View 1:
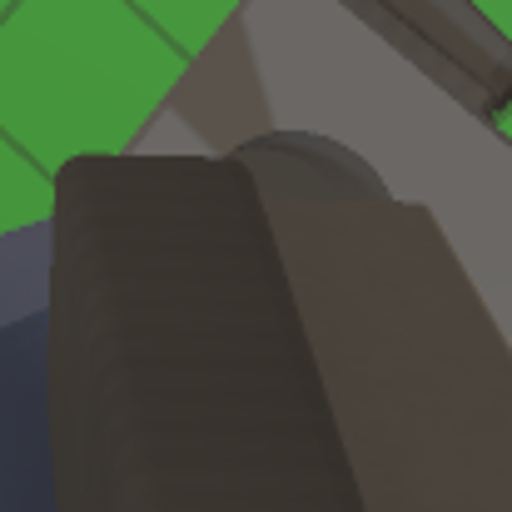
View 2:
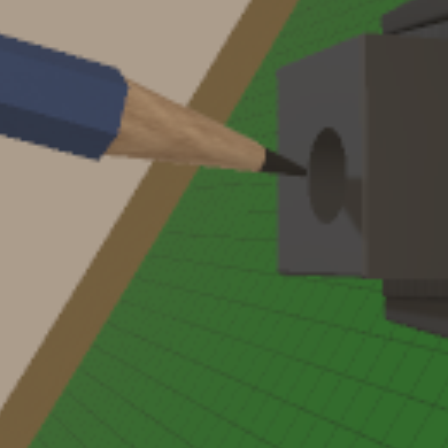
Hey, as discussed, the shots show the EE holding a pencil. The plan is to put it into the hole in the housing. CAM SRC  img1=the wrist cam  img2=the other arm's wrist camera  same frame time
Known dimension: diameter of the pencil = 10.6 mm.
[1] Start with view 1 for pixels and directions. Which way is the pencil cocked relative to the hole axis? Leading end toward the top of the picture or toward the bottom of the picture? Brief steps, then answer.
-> Leading end at x=299, y=246
50 mm back along its center line: x=98, y=354
If it were straight, that would be at x=405, y=238
The difference has a component of 116.3 px toward the bottom of the picture
At about 27.77 px/mm, that's 116.3 / 27.77 = 4.2 mm
Its rear end leans asin(4.2 / 50) = 5° that way, so its leading end points toward the top of the picture
=> Up

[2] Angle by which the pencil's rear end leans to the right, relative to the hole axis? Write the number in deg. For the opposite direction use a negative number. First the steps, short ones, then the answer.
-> Leading end at x=299, y=246
50 mm back along its center line: x=98, y=354
If it were straight, that would be at x=405, y=238
The difference has a component of 310.2 px to the left
At about 25.97 px/mm, that's 310.2 / 25.97 = 11.9 mm
Its rear end leans asin(11.9 / 50) = 14° that way, so its leading end points to the right
=> -14
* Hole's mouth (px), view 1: x=297, y=241
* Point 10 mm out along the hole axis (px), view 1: x=313, y=240
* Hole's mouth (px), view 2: x=326, y=175
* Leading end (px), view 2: x=304, y=172
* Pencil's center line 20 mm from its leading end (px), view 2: x=151, y=127
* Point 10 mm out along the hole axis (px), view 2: x=247, y=173
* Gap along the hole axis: 2.8 mm
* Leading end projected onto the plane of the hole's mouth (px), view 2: x=326, y=173
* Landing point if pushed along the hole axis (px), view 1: x=294, y=246
